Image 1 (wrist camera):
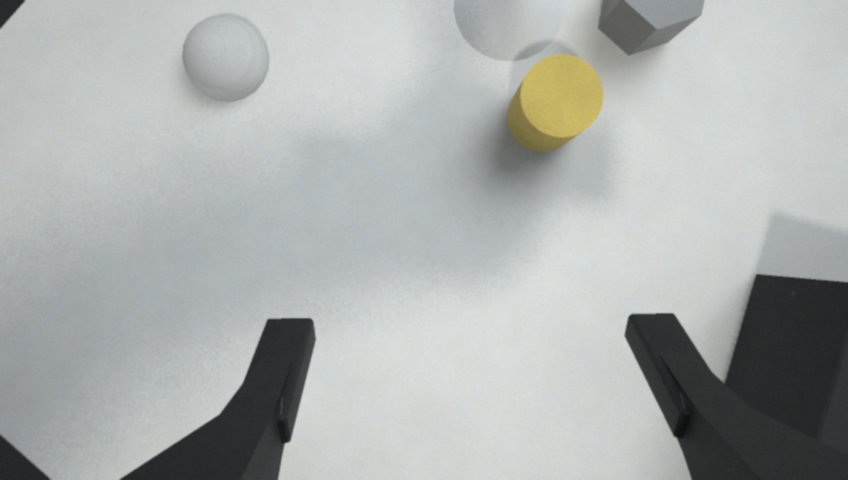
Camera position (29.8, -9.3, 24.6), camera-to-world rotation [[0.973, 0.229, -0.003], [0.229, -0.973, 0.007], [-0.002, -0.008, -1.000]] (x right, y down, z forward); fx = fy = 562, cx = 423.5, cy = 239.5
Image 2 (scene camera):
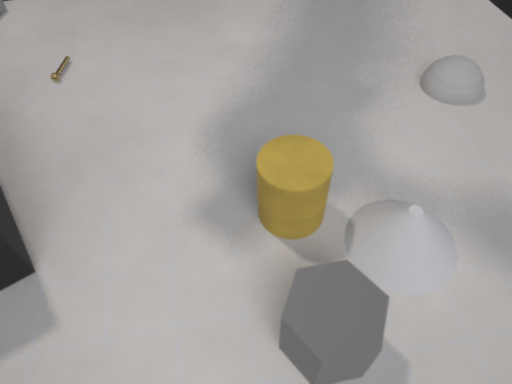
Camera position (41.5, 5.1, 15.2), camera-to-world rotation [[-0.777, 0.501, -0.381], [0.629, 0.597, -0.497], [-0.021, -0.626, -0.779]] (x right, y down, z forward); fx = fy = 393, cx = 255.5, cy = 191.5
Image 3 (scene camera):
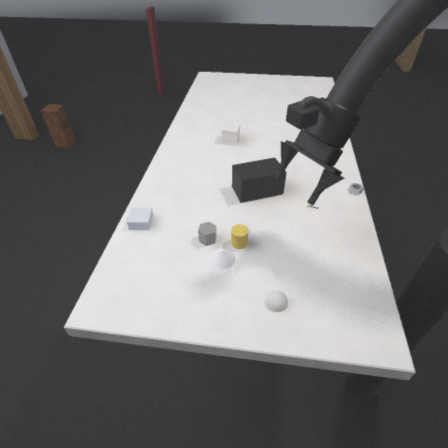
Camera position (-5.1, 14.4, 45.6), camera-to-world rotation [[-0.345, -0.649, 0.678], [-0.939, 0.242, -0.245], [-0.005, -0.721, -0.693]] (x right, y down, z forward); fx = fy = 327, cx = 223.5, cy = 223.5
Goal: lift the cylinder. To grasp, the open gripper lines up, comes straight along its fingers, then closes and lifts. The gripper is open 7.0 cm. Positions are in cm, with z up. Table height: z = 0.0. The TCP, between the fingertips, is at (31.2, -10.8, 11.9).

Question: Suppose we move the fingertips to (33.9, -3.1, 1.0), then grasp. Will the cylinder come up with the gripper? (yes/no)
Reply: yes

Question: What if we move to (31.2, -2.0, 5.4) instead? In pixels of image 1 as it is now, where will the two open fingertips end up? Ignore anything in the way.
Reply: (411, 48) and (615, 45)

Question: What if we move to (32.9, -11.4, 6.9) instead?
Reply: (393, 335) and (615, 332)

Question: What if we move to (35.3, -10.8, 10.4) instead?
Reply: (483, 356) and (760, 353)

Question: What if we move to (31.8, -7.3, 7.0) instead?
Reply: (389, 199) and (612, 196)

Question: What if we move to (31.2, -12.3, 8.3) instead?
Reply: (327, 360) and (568, 357)

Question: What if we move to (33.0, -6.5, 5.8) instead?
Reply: (432, 188) and (641, 185)

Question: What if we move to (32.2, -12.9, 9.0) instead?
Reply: (355, 392) and (607, 389)
